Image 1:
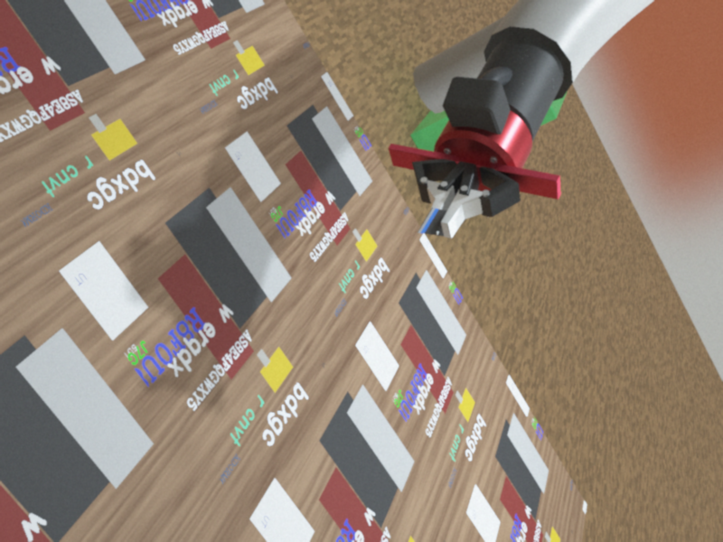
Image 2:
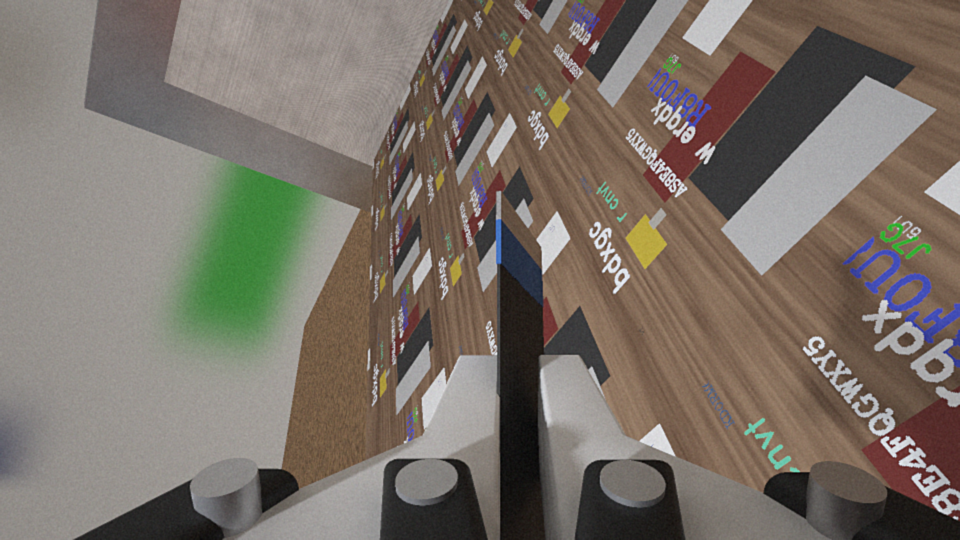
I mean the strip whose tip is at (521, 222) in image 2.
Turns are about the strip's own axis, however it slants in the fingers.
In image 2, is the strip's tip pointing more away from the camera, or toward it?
Away
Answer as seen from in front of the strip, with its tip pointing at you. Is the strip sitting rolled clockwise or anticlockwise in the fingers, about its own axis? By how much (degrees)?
Clockwise, 19 degrees
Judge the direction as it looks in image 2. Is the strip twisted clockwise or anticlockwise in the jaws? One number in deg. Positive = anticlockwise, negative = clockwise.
19
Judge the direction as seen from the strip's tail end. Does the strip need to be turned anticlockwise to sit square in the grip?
No
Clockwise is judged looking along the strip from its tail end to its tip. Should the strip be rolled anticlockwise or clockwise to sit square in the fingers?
Clockwise
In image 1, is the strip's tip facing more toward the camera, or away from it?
Toward
